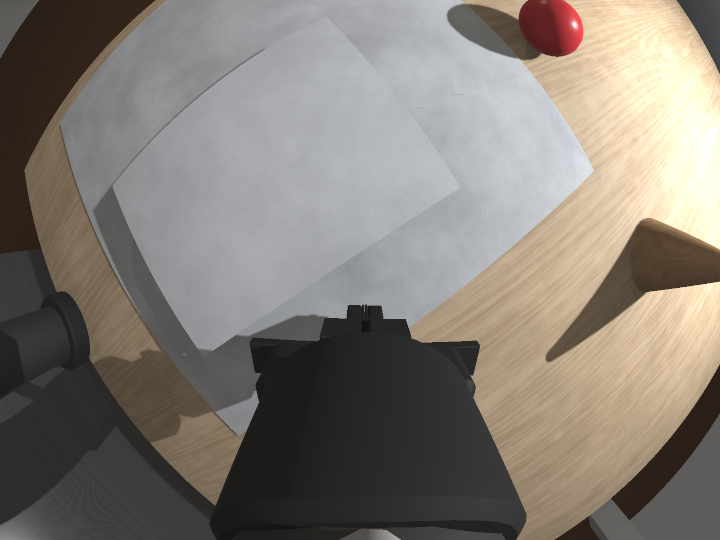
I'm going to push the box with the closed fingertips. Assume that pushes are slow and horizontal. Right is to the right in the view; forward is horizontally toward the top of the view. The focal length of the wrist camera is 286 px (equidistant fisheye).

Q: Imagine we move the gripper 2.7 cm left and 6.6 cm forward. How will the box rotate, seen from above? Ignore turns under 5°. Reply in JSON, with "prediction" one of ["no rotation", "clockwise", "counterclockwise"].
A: {"prediction": "counterclockwise"}
